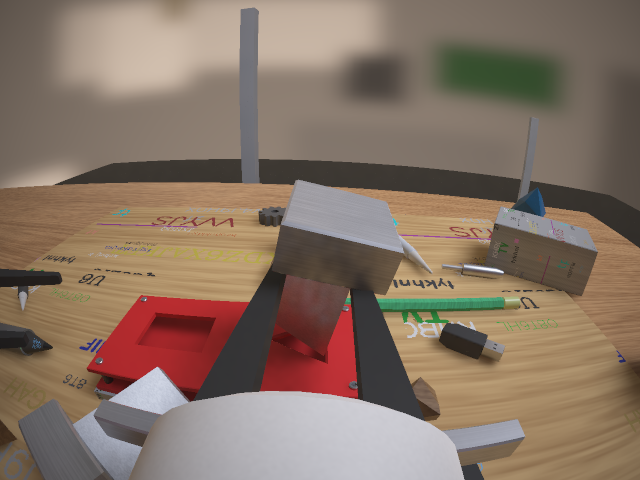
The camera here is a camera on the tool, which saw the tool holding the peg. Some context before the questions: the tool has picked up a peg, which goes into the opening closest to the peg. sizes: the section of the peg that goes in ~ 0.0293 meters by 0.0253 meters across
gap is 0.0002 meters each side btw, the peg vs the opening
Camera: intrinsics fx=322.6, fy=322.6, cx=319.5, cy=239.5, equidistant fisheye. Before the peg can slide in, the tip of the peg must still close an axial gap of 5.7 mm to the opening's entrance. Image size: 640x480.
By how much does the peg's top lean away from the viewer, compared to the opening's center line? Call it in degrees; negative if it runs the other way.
-7
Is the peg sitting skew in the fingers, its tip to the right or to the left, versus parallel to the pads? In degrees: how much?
Left, 13 deg
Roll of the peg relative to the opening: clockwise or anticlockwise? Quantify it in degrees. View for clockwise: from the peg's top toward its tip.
Clockwise, 2 deg
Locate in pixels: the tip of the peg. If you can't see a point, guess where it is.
(306, 330)
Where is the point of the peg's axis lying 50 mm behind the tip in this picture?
(334, 239)
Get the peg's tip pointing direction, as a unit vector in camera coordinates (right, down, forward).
[-0.24, 0.84, 0.49]
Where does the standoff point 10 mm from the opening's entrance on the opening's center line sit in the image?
(306, 322)
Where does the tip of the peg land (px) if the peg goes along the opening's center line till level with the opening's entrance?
(306, 339)
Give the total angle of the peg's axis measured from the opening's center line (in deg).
14 deg
